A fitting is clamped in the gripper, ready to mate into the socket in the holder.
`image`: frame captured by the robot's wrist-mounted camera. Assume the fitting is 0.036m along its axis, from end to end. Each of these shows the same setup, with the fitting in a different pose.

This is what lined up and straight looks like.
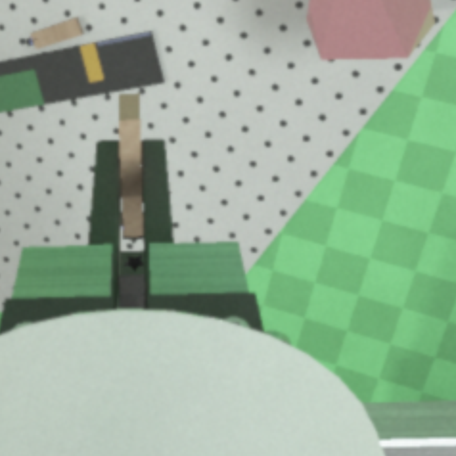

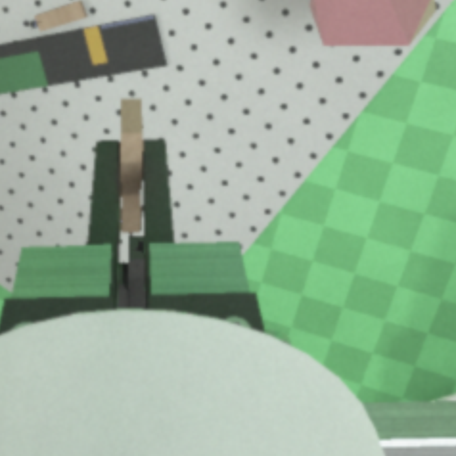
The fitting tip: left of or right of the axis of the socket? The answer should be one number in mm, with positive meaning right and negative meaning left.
-3.3
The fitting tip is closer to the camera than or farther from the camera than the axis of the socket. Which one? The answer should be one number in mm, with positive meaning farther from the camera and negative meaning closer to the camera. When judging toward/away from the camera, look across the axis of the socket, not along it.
-2.0
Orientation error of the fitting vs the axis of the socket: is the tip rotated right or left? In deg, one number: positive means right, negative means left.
-1
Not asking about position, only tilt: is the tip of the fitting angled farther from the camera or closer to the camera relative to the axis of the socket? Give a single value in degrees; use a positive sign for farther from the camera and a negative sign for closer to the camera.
7
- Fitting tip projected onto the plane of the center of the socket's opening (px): (131, 253)

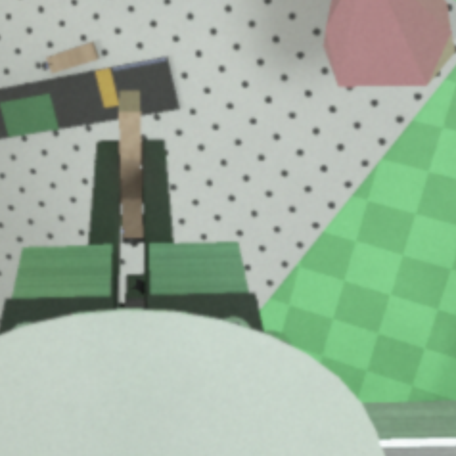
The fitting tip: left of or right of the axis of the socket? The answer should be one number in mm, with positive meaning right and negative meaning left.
-1.9
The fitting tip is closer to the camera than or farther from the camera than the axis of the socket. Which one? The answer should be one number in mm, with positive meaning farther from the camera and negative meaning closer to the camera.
2.5
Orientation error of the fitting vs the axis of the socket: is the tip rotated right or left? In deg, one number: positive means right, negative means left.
0
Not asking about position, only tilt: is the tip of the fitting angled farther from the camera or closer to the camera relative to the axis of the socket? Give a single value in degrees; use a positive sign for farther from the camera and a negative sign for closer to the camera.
-3
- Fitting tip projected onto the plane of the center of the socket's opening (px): (134, 278)

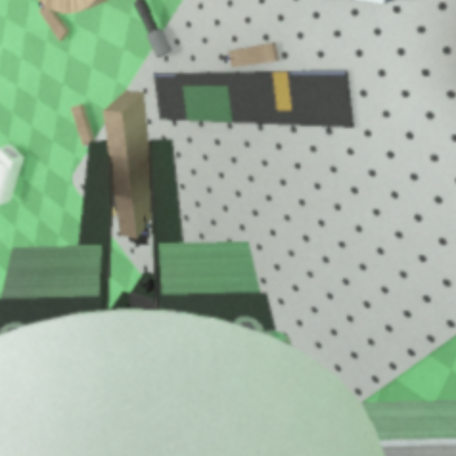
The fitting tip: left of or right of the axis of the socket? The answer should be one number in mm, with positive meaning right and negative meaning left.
-2.2
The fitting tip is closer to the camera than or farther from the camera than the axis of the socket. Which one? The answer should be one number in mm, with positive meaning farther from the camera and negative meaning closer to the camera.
-3.8
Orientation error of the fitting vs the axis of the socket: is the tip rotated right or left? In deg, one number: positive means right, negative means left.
3
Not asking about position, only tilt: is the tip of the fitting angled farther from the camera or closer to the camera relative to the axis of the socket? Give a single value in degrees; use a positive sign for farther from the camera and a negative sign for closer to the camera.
-5
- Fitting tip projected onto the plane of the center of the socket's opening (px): (143, 297)
